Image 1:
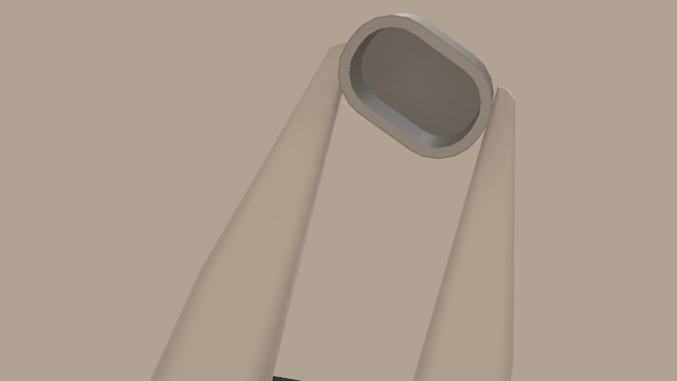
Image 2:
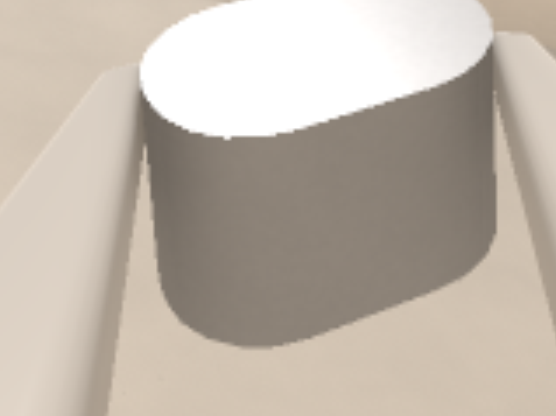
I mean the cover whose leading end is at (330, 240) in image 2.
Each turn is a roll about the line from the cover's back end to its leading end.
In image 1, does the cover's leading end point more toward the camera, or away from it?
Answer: Toward
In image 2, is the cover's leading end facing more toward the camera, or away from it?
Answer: Away
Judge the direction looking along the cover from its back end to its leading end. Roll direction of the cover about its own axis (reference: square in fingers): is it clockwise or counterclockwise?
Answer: Counterclockwise
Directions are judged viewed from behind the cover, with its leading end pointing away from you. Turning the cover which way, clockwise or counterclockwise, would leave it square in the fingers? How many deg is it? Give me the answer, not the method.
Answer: Clockwise, 20°
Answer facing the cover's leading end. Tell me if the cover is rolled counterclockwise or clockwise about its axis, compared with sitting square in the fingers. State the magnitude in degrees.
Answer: Clockwise, 20°
